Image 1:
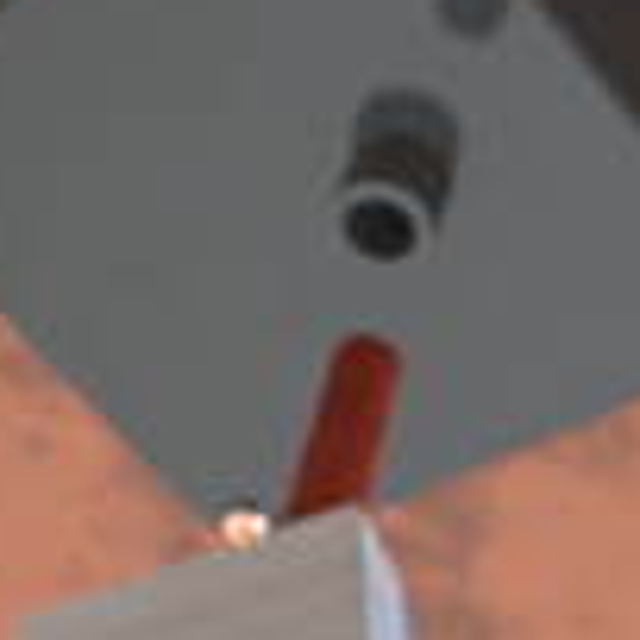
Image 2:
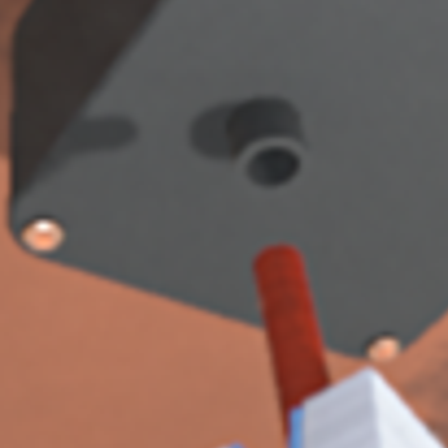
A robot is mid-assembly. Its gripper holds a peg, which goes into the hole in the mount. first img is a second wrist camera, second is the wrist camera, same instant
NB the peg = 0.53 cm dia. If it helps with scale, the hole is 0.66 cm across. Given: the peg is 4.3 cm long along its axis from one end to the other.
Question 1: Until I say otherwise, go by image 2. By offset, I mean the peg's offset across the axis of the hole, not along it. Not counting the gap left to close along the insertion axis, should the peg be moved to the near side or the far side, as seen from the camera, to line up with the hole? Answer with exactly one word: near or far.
far
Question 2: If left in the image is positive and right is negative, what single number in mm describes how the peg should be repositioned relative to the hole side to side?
-1.9 mm
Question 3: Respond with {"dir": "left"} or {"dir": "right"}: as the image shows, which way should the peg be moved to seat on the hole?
{"dir": "right"}
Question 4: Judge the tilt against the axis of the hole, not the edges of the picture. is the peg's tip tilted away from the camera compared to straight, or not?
yes
